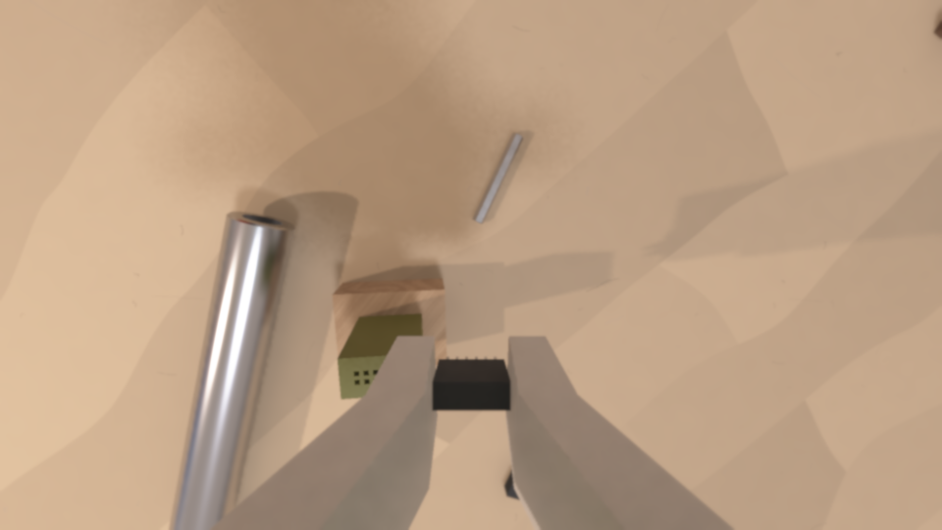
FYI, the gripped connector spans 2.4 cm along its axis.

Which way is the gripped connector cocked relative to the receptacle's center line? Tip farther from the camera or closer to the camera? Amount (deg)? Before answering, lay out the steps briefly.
Tip at (471, 362)
20 mm back along its center line: (471, 390)
If it were straight, that would be at (482, 403)
The difference has a component of 13.1 px closer to the camera
At about 4.22 px/mm, that's 13.1 / 4.22 = 3.1 mm
Its tail end leans asin(3.1 / 20) = 9° that way, so its tip points farther from the camera
Final answer: Farther, 9°
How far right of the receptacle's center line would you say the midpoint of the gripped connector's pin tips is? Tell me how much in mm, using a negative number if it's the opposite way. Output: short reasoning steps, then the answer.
Tip at (471, 362), receptacle at (380, 376)
Gap along the axis ≈ 3.6 mm
Pushed straight in, it lands at (470, 357)
Its miss has a component of 89.2 px right
Scale that way ≈ 3.67 px/mm
Offset = 89.2 / 3.67 = 24.3 mm
Final answer: 24.3
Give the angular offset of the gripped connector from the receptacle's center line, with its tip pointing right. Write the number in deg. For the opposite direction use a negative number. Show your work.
Tip at (471, 362)
20 mm back along its center line: (471, 390)
If it were straight, that would be at (482, 403)
The difference has a component of 10.7 px left
At about 4.58 px/mm, that's 10.7 / 4.58 = 2.3 mm
Its tail end leans asin(2.3 / 20) = 7° that way, so its tip points right
Final answer: 7
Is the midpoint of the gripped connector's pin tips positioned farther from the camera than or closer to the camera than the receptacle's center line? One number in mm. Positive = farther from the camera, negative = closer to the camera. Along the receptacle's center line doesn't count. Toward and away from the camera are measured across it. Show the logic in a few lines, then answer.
Tip at (471, 362), receptacle at (380, 376)
Gap along the axis ≈ 3.6 mm
Pushed straight in, it lands at (470, 357)
Its miss has a component of 16.9 px closer to the camera
Scale that way ≈ 3.38 px/mm
Offset = 16.9 / 3.38 = 5.0 mm
Final answer: -5.0
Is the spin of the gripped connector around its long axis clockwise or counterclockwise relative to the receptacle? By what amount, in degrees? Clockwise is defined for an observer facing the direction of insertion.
Clockwise, 1°
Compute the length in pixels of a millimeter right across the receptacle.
3.7
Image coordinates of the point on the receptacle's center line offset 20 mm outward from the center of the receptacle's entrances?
(370, 419)
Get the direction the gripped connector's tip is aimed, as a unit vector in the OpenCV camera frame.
[0.00, -0.04, 1.00]
